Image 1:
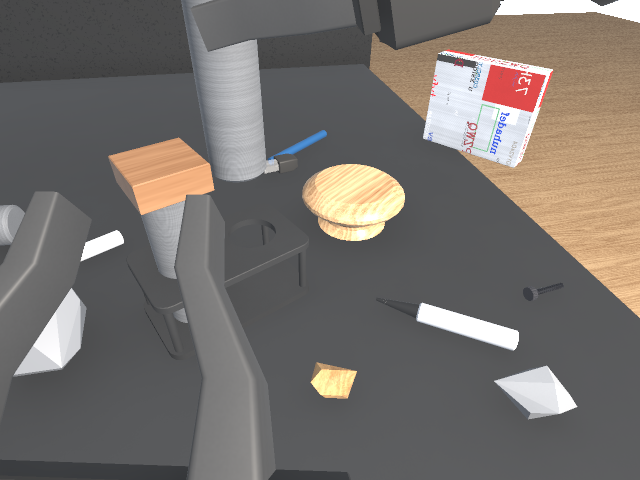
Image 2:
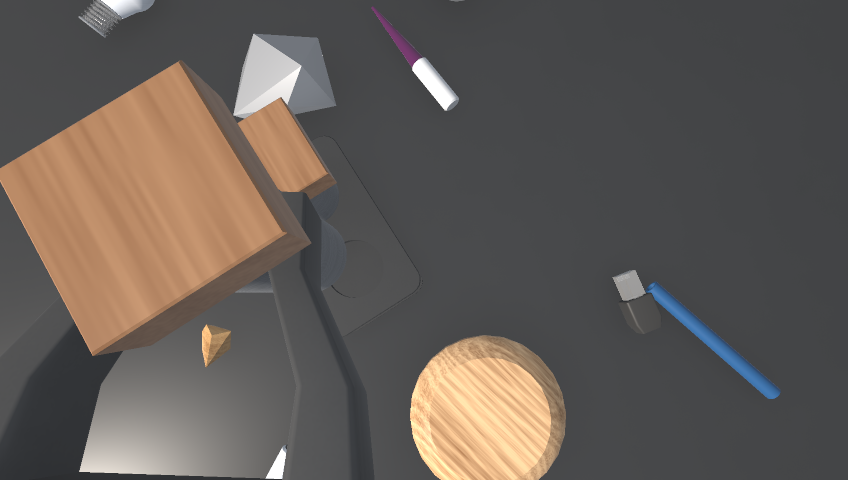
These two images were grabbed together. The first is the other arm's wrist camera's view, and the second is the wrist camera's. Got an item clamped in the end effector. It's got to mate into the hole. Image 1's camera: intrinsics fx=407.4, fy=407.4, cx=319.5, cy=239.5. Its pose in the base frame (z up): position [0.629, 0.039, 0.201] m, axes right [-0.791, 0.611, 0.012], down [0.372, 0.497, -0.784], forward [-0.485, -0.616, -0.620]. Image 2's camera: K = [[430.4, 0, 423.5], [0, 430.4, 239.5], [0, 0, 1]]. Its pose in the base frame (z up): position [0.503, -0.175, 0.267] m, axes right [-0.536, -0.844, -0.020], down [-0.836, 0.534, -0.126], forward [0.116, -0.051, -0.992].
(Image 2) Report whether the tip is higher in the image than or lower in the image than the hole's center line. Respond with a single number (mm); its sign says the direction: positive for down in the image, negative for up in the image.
-2.0
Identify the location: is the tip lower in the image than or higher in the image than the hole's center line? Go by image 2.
higher
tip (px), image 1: [239, 170]
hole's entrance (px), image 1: [252, 232]
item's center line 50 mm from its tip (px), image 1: [227, 74]
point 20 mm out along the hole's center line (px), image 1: [248, 206]
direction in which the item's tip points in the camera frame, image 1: [-0.01, 0.79, 0.62]
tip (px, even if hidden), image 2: [311, 256]
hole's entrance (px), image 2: [354, 268]
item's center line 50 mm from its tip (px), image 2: [263, 241]
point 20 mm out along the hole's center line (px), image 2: [347, 266]
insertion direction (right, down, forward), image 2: [0.02, 0.13, 0.99]
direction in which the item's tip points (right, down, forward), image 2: [0.02, 0.13, 0.99]
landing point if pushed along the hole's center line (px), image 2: [337, 264]
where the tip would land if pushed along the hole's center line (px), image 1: [248, 241]
